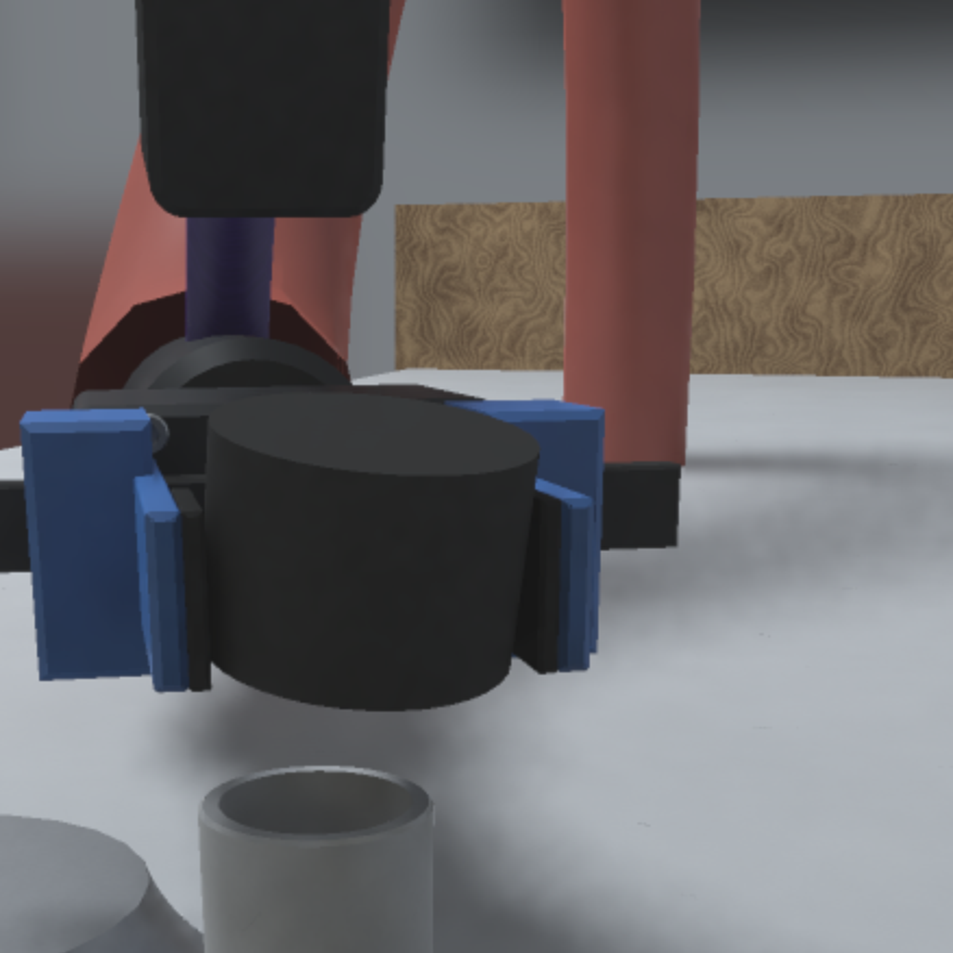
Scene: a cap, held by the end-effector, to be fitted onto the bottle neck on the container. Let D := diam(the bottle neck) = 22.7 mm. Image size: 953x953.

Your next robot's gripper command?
Tilt the cap's tail end 5° to the left and 7° further from the camera, pivoting on its leading end. Move the cap 4.0 mm to the left. Then slide it straight on.

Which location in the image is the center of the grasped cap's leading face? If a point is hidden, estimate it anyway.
(355, 650)

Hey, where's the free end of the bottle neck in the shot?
(315, 800)

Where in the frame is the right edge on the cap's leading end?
(509, 661)

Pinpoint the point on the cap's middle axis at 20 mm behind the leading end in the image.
(374, 437)

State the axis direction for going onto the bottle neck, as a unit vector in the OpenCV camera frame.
[0.01, 0.94, 0.33]

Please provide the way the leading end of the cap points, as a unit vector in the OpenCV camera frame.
[-0.09, 0.89, 0.44]

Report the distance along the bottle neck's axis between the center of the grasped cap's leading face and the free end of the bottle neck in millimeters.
14.7 mm

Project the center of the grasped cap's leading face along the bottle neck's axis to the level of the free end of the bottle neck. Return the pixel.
(357, 799)

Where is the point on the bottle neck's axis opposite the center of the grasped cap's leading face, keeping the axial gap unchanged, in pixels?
(312, 651)

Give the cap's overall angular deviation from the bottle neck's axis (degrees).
9°
